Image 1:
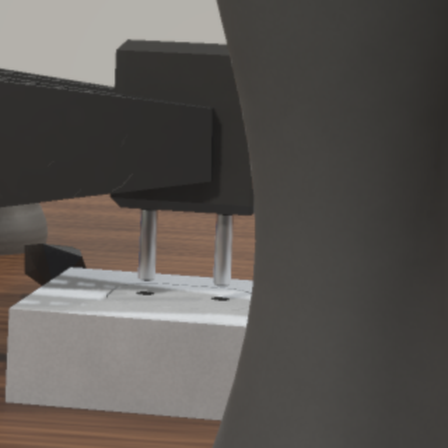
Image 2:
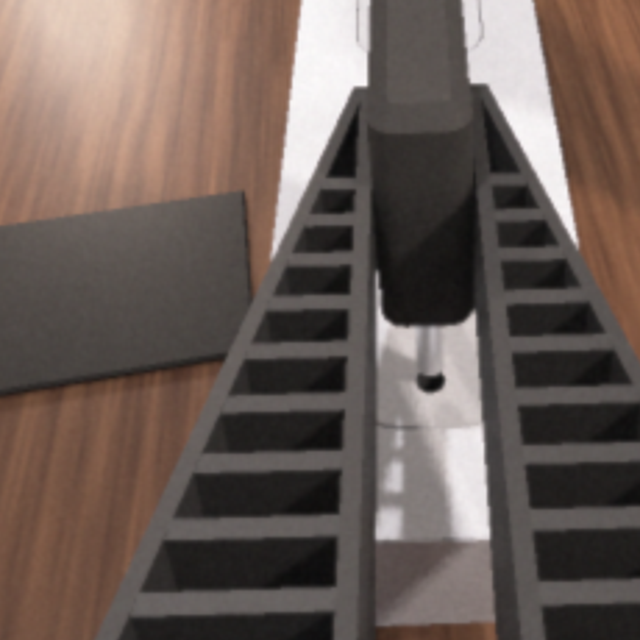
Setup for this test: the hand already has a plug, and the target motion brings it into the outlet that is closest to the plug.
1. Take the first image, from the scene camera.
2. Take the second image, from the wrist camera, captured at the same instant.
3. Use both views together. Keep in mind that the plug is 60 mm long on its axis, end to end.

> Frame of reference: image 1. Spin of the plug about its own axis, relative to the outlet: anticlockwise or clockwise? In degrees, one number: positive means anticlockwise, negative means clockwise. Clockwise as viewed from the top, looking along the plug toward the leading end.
0

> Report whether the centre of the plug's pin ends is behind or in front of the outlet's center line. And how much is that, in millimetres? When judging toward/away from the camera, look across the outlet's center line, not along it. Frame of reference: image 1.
0.0 mm

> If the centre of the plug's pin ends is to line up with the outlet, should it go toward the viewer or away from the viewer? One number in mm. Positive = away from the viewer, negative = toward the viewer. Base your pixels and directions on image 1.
0.0

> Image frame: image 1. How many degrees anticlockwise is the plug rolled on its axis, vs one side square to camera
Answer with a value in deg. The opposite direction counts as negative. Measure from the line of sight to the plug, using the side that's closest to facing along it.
-9

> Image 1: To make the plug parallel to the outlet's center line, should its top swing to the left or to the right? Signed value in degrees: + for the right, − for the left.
0

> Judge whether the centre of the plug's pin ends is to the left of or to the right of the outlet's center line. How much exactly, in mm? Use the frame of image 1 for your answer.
right, 0.1 mm

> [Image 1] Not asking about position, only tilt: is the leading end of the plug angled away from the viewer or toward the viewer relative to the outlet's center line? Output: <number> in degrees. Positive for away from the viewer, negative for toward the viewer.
0
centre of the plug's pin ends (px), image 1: (183, 282)
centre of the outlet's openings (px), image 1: (182, 296)
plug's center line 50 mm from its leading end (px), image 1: (193, 82)
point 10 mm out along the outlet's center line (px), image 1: (184, 256)
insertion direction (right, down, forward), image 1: [-0.05, 1.00, 0.05]
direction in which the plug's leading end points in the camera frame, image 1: [-0.05, 1.00, 0.05]
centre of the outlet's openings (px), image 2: (429, 332)
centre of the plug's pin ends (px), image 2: (428, 318)
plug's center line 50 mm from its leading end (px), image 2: (418, 81)
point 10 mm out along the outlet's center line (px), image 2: (427, 291)
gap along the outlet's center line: 3.4 mm
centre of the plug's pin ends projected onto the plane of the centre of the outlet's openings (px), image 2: (429, 331)
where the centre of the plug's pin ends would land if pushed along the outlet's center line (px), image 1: (183, 296)

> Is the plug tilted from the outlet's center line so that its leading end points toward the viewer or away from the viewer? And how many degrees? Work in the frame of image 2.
0°

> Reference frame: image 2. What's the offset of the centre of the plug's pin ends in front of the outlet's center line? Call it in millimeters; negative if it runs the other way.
-0.2
